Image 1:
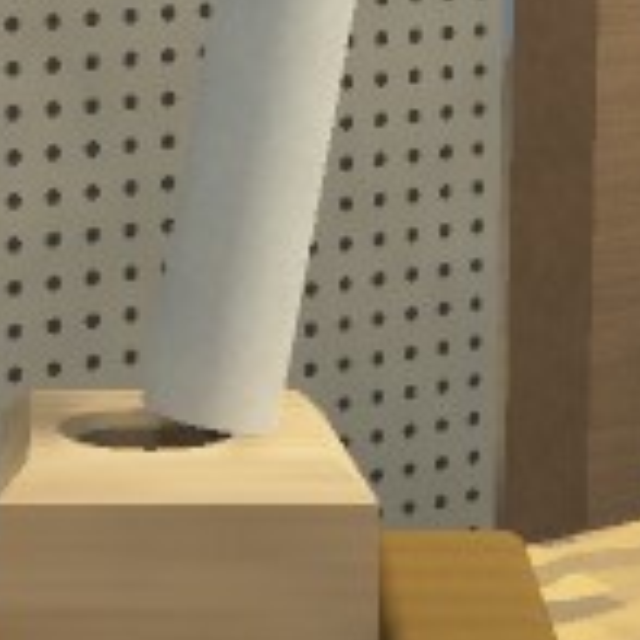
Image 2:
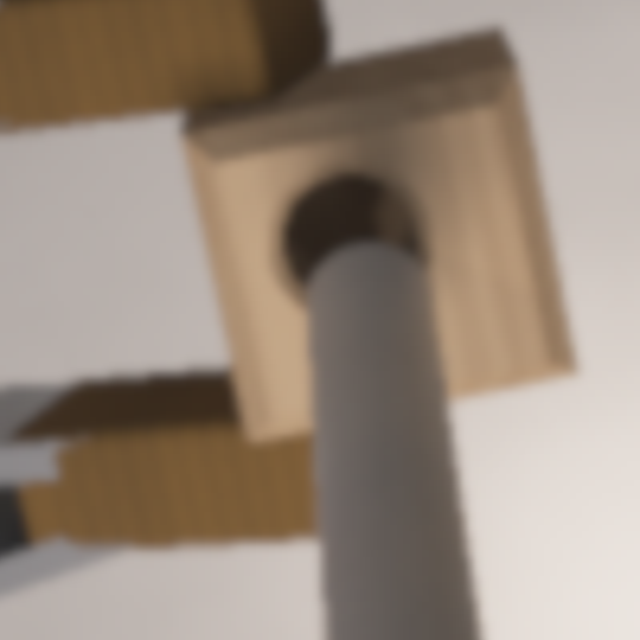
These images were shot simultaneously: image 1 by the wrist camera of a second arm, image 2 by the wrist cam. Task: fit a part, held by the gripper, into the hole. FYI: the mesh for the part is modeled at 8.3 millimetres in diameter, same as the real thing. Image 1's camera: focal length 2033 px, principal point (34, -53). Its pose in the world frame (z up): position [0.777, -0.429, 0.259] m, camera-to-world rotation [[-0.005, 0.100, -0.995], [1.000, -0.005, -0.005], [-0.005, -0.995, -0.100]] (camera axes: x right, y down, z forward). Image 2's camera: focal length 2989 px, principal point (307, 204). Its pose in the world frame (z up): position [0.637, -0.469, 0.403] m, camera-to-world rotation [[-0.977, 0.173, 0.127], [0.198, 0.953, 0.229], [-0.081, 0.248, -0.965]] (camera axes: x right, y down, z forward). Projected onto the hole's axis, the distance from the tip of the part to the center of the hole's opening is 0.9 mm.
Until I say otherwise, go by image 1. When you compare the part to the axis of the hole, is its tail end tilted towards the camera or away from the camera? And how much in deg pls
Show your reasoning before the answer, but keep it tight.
If it were straight, the part would be seen about 77° from end-on
It's seen about 77° from end-on
Its tail end leans 77 - 77 = 0°
So: 0°
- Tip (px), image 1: (209, 411)
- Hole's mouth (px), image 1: (145, 428)
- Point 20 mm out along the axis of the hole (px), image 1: (145, 91)
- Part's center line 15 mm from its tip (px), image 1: (253, 164)
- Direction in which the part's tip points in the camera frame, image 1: [-0.18, 0.98, 0.03]
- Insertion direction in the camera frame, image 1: [0.00, 1.00, 0.00]
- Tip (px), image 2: (370, 302)
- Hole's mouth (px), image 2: (350, 243)
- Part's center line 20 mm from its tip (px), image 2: (385, 452)
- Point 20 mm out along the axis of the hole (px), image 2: (362, 329)
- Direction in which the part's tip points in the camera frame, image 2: [-0.02, -0.40, 0.91]
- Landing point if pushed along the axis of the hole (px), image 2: (369, 298)
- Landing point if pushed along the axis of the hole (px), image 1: (209, 426)
